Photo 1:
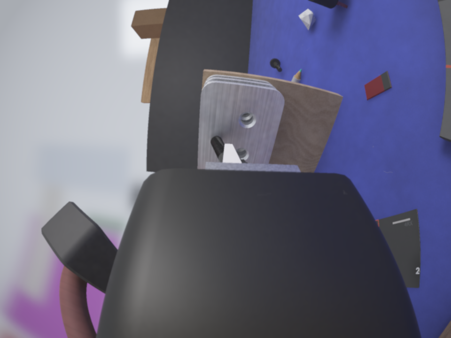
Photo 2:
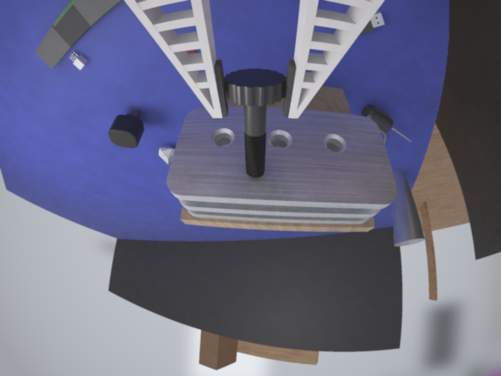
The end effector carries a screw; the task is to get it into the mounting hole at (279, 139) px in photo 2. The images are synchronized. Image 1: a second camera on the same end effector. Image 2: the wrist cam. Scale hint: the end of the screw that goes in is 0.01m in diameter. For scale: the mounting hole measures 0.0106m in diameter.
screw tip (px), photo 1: [215, 140]
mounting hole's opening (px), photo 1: [241, 154]
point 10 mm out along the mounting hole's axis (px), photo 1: [242, 161]
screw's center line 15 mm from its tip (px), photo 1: [220, 149]
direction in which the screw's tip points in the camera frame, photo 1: [-0.29, -0.60, 0.74]
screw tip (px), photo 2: [255, 172]
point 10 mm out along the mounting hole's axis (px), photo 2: [281, 128]
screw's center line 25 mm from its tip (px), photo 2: [255, 131]
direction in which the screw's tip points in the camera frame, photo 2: [0.02, 0.67, 0.75]
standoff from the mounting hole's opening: 1.4 mm
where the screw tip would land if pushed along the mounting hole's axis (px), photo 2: [255, 173]
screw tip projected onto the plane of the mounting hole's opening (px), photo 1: [215, 139]

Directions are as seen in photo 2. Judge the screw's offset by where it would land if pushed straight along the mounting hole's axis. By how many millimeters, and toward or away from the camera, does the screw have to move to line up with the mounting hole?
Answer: 24.0 mm away from the camera.

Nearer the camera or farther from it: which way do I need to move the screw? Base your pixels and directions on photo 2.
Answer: Farther from it.

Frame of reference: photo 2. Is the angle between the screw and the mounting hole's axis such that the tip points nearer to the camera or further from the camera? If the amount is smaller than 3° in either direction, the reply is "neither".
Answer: nearer

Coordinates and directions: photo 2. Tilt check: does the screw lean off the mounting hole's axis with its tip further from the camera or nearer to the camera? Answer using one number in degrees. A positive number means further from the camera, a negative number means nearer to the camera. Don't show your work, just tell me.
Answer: -16
